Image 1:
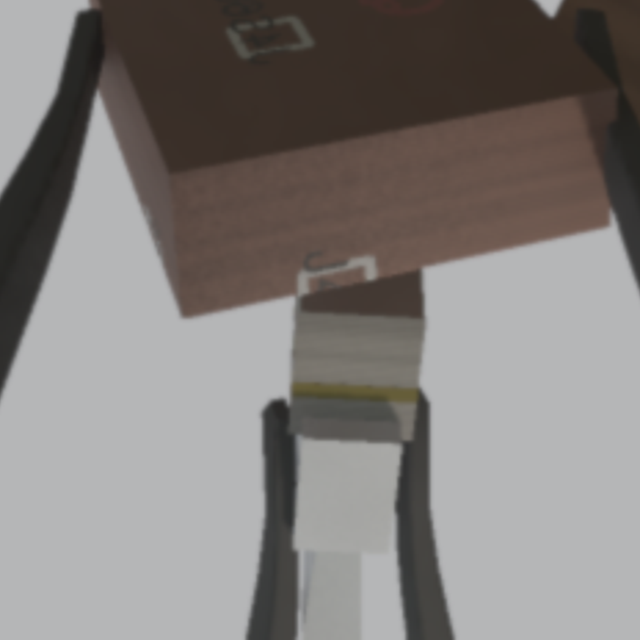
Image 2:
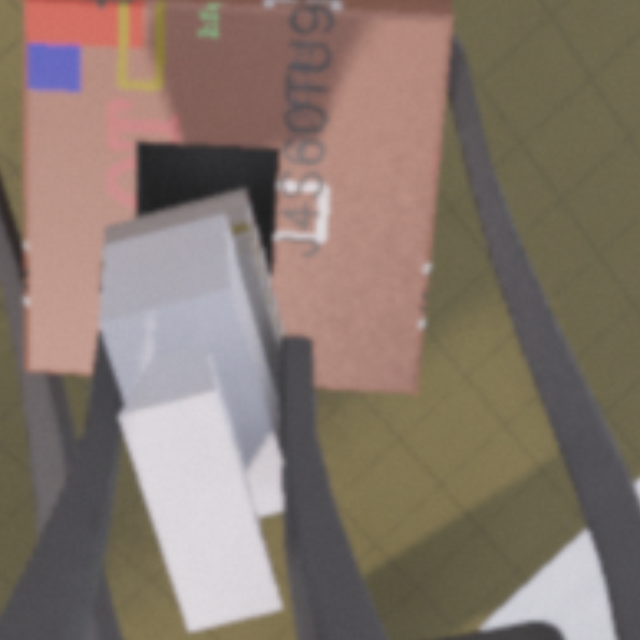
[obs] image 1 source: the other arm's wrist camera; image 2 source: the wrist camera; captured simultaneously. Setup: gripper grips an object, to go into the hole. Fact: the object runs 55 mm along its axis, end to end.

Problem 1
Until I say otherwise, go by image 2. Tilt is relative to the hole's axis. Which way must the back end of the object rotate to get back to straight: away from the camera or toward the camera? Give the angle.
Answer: Away from the camera, 6°

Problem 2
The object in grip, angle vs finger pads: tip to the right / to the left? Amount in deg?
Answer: Left, 2 degrees

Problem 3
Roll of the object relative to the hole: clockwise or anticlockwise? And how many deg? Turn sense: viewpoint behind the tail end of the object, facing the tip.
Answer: Anticlockwise, 18 degrees

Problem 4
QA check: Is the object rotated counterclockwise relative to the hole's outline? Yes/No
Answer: Yes

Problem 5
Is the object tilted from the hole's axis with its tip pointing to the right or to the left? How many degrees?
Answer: Left, 4 degrees

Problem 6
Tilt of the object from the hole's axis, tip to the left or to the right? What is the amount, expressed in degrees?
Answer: Left, 4 degrees

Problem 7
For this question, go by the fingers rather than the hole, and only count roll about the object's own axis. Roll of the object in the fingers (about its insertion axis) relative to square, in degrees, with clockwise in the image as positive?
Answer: -18°
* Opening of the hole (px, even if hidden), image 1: [358, 158]
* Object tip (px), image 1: [361, 274]
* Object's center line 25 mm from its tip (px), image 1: [347, 421]
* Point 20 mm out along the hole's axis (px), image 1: [362, 295]
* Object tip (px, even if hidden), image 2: [193, 270]
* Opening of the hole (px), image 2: [205, 209]
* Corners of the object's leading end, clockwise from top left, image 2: [109, 226], [241, 190], [277, 313], [147, 347]
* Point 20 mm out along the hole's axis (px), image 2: [195, 288]
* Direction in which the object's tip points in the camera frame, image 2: [0.00, -0.36, 0.93]
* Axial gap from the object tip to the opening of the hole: 17.7 mm
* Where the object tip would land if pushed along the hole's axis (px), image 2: [203, 201]
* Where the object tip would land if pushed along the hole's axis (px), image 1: [357, 153]
